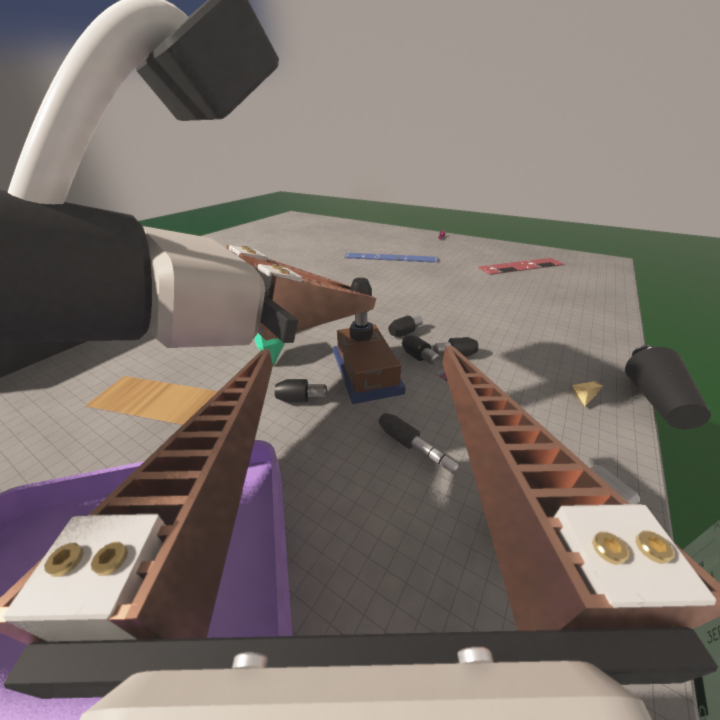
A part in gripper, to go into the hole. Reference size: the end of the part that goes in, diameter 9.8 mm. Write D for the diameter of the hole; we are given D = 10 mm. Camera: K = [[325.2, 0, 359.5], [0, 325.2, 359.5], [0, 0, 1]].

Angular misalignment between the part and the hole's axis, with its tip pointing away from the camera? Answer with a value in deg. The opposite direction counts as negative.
0
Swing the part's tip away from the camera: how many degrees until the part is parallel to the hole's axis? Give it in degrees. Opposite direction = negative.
0
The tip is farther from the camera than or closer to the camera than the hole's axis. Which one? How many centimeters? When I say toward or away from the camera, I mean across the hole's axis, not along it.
0.0 cm
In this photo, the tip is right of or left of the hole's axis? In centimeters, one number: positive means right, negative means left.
0.0
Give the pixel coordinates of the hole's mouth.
(361, 325)
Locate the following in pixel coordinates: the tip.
(361, 323)
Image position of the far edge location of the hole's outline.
(361, 321)
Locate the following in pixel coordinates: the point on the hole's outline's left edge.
(354, 325)
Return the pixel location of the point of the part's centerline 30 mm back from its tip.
(360, 287)
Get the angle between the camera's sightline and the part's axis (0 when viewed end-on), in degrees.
61°
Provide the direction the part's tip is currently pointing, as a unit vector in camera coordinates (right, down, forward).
[0.01, 0.81, 0.58]
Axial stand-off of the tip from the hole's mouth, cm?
0.1 cm
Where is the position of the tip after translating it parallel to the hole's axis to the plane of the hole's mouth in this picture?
(361, 325)
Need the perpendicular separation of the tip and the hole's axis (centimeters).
0.0 cm
